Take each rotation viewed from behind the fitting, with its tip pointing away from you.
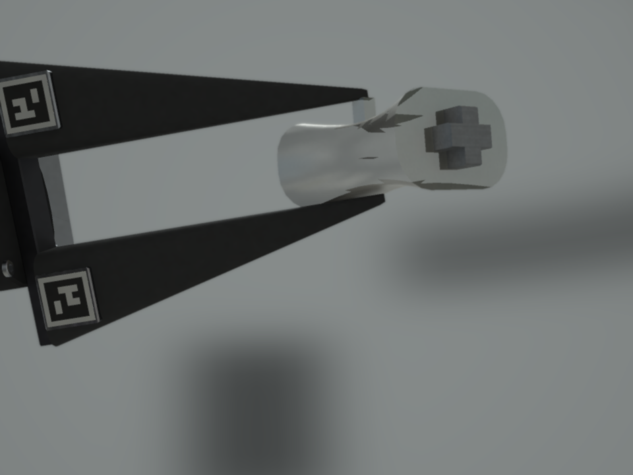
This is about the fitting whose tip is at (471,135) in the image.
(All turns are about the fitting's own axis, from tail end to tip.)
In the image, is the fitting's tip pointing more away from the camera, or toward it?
toward

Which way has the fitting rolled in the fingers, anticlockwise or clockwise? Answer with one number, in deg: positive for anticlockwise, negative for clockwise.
9
